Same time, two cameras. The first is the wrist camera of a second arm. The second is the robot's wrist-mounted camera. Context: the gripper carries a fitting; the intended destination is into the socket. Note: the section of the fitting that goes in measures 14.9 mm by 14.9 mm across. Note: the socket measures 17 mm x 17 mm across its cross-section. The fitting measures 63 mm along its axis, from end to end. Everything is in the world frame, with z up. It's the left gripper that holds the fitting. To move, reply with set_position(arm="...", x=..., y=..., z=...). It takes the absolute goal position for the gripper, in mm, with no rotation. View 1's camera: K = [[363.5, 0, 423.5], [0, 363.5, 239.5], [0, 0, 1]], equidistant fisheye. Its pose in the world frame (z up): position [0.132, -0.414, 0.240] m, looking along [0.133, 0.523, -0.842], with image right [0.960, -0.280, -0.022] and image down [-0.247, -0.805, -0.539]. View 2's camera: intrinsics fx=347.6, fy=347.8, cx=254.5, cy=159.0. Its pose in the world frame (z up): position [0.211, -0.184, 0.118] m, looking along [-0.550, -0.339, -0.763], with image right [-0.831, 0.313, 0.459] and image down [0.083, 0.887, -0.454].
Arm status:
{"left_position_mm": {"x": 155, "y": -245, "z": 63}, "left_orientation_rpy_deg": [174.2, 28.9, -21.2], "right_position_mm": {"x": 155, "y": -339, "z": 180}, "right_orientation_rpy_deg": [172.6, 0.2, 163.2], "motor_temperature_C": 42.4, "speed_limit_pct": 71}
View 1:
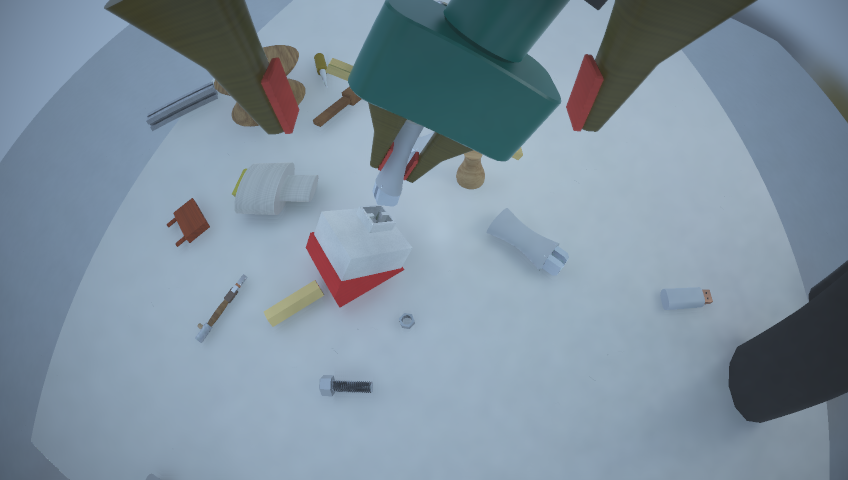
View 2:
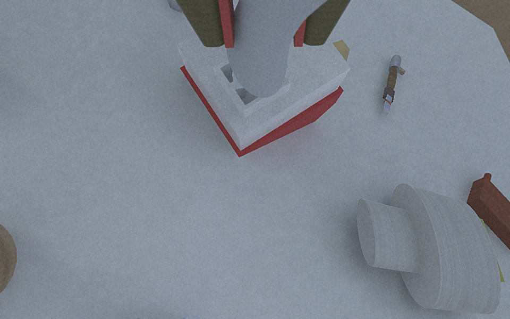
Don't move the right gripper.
set_position(arm="right", x=155, y=-339, z=180)
